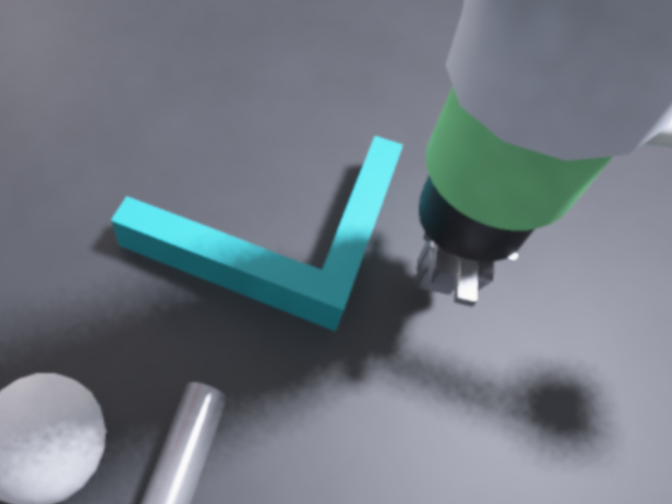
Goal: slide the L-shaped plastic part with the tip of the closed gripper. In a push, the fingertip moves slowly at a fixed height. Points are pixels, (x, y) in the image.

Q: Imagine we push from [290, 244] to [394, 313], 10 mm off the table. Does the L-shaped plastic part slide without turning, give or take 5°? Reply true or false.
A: true
